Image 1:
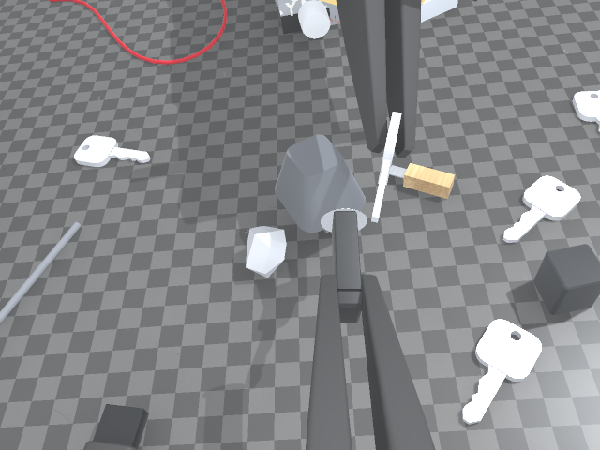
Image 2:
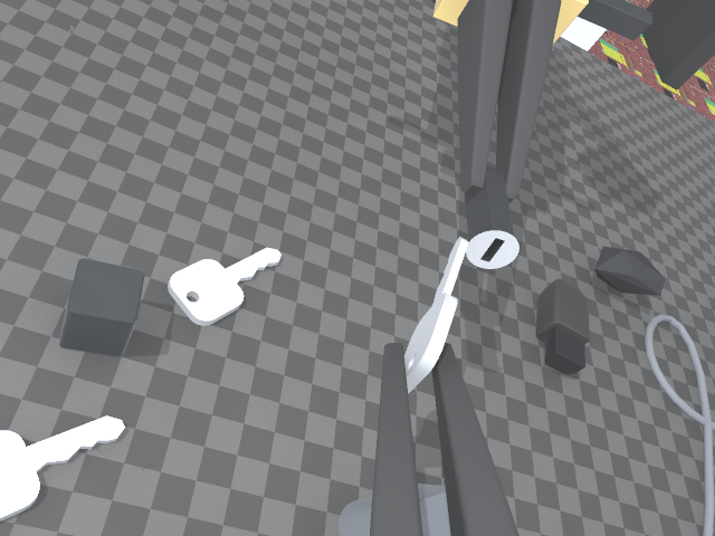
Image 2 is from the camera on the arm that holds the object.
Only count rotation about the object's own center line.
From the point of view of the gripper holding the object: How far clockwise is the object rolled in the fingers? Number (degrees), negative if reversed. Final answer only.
19
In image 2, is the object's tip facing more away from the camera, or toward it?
away
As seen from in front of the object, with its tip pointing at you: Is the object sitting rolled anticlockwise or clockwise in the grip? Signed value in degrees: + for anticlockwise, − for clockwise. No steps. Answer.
19
